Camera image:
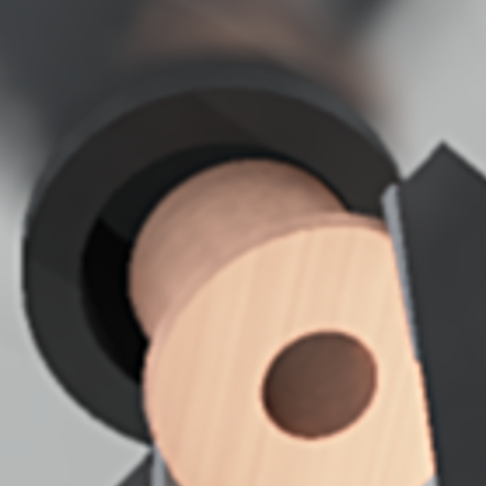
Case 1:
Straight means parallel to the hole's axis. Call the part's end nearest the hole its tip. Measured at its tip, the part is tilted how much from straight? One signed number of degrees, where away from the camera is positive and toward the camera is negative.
-3°

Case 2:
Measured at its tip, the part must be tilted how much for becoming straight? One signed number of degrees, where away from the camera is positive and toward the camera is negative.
+3°

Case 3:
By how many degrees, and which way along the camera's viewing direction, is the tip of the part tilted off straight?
3° toward the camera

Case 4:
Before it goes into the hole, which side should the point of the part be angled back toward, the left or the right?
It should be angled back toward the right.

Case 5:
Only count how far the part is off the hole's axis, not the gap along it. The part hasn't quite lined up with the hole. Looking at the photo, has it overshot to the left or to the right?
It has overshot to the right.

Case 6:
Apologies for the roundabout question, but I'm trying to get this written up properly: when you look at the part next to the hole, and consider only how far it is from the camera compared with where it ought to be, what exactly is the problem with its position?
It's too close to the camera

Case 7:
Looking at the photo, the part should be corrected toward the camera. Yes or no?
No
